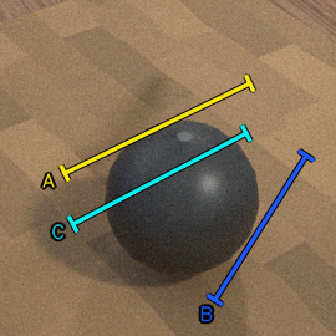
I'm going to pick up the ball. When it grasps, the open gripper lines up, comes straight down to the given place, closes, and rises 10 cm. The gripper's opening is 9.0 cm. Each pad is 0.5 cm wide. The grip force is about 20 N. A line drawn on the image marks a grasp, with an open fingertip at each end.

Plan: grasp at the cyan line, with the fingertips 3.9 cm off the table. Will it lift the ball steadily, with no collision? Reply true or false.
true
